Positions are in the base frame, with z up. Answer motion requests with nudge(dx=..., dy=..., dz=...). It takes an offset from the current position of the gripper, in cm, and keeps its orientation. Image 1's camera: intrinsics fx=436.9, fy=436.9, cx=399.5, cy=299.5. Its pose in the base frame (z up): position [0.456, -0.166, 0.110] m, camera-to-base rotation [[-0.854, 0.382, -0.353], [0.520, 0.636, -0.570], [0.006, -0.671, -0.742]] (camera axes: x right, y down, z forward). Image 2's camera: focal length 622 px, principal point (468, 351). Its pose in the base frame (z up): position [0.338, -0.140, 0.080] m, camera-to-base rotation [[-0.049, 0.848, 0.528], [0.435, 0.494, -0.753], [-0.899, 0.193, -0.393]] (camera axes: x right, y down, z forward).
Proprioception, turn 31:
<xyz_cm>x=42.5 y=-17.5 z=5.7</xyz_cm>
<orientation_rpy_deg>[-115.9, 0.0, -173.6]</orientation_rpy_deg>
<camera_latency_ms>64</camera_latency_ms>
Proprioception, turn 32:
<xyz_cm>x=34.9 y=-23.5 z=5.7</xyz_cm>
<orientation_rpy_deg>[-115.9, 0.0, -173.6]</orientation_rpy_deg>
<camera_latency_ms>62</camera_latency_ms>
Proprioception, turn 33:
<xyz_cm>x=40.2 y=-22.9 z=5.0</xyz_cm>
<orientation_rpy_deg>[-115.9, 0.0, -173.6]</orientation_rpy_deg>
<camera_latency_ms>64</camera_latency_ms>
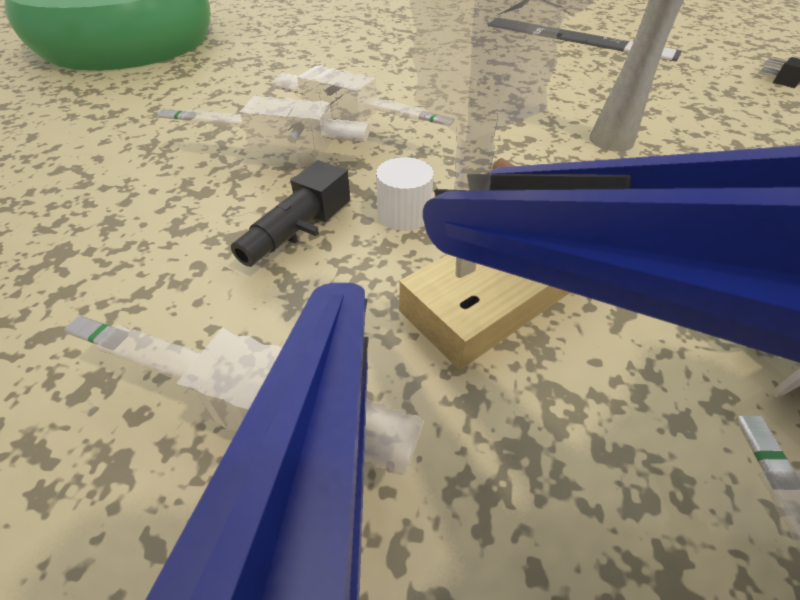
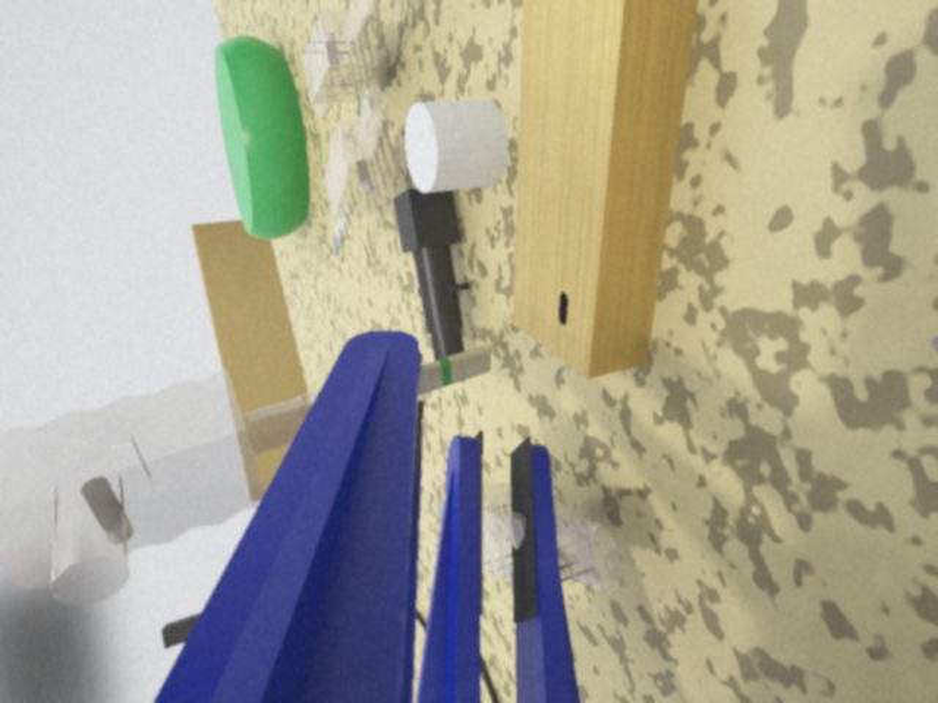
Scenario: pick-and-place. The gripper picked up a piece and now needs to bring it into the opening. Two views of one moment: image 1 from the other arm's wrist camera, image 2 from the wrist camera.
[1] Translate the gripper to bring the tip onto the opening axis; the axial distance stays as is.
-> nudge(dx=-0.6, dy=-0.3, dz=0.0)

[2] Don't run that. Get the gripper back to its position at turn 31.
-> nudge(dx=2.3, dy=5.4, dz=0.7)

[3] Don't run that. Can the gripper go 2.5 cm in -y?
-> nudge(dx=0.0, dy=-2.5, dz=0.0)
